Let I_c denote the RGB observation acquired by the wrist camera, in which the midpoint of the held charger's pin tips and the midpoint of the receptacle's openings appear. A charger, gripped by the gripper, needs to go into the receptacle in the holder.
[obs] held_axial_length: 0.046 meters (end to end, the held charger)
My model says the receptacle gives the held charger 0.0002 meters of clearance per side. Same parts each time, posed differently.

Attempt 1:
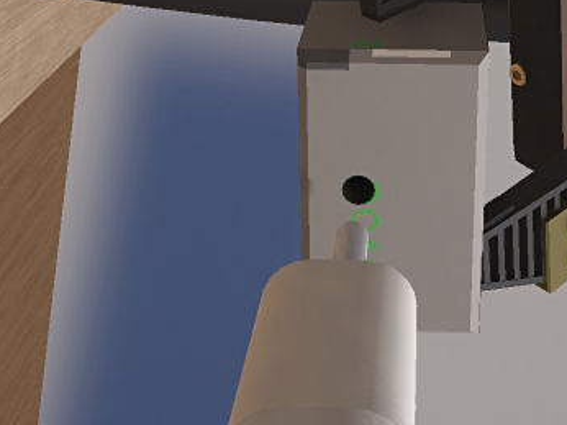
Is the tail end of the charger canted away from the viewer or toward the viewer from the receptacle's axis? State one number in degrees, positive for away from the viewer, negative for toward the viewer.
0
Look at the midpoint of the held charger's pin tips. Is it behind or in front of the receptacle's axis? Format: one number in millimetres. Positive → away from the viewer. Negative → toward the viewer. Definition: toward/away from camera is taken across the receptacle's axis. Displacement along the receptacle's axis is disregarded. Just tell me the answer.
0.0

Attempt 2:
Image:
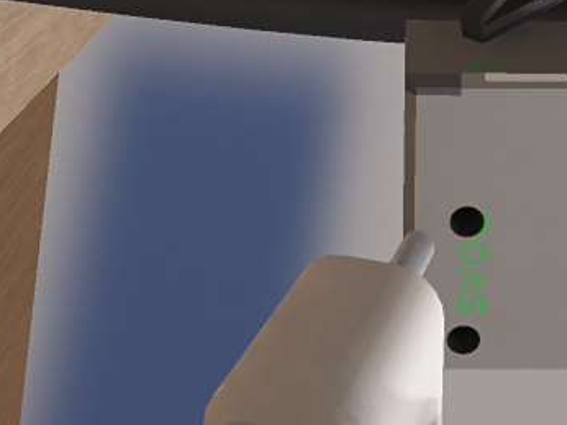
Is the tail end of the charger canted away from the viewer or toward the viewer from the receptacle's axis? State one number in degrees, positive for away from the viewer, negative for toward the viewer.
-3
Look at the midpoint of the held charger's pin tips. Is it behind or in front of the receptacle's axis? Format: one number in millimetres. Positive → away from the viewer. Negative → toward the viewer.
0.8

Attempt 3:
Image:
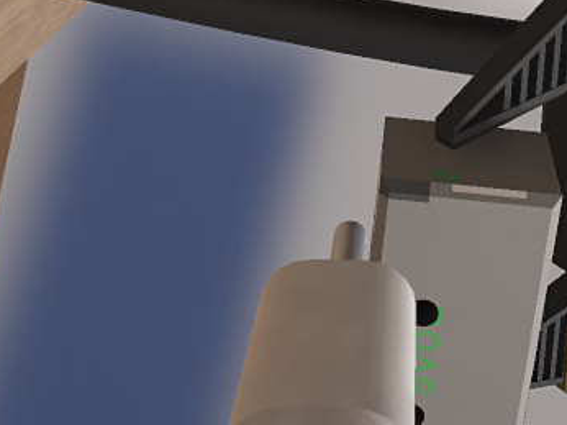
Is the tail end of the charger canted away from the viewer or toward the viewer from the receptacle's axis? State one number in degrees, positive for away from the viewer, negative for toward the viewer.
0
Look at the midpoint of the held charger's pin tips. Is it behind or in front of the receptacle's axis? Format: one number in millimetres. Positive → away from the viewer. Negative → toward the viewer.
-20.8
